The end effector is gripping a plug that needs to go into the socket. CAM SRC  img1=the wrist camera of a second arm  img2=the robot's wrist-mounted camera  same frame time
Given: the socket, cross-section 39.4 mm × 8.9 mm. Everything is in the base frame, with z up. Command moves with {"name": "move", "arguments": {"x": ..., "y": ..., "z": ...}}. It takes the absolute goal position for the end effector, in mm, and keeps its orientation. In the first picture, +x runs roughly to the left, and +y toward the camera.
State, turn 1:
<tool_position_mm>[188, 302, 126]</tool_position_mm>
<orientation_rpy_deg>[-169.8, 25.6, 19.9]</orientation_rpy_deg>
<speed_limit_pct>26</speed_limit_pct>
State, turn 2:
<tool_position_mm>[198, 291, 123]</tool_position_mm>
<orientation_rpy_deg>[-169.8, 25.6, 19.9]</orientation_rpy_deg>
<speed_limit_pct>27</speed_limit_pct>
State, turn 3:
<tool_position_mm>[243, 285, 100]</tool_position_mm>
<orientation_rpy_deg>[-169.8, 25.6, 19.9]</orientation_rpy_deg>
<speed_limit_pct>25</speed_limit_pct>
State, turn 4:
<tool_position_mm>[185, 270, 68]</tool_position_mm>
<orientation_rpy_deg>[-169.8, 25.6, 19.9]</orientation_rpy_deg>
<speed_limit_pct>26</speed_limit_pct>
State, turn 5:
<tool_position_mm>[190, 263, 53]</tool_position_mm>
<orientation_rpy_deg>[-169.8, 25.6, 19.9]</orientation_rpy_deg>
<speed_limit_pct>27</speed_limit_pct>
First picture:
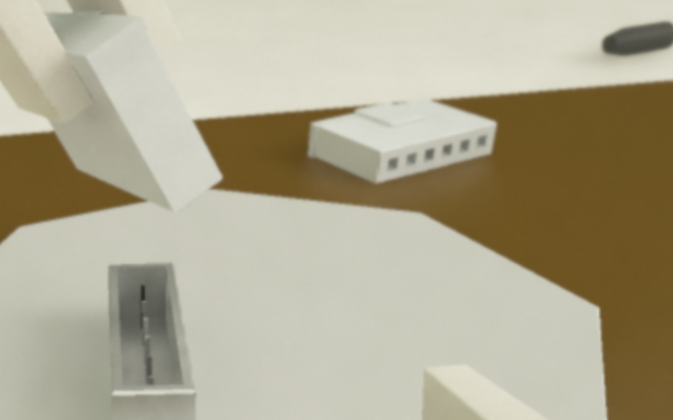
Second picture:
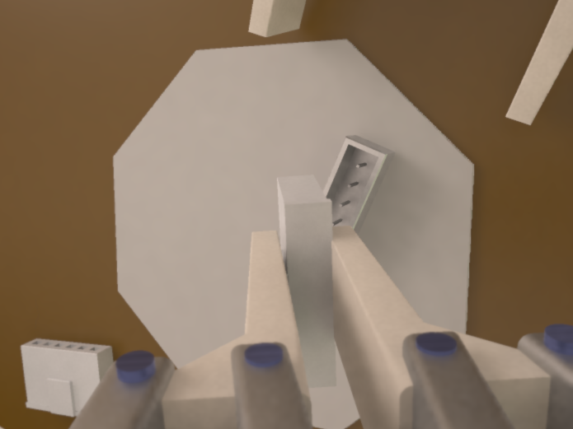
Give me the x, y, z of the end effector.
[190, 263, 53]
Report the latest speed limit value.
27%
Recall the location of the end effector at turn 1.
[188, 302, 126]
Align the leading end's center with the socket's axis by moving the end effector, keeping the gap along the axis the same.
{"name": "move", "arguments": {"x": 191, "y": 269, "z": 53}}
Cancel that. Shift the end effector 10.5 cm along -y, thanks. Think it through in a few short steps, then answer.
Now at [190, 263, 53]
Move by [0, -105, 0]
x: 190 + 0 = 190
y: 263 - 105 = 158
z: 53 + 0 = 53
=> {"name": "move", "arguments": {"x": 190, "y": 158, "z": 53}}
